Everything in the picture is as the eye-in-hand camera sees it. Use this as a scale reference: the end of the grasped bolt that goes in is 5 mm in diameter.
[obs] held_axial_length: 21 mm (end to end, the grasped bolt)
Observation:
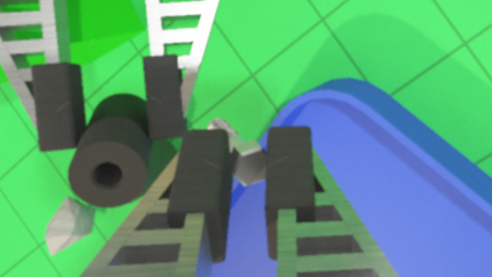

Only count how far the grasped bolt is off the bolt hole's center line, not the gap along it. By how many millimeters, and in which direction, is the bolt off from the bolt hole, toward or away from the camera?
16.6 mm toward the camera

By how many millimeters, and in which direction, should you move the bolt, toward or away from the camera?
16.6 mm away from the camera

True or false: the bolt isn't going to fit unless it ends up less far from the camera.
False

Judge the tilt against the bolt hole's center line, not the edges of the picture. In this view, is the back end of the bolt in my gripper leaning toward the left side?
No

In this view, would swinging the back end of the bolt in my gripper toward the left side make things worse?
No

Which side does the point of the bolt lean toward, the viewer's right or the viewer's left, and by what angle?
The viewer's left, 18°

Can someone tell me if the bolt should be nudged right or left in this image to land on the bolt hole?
It should be nudged left.
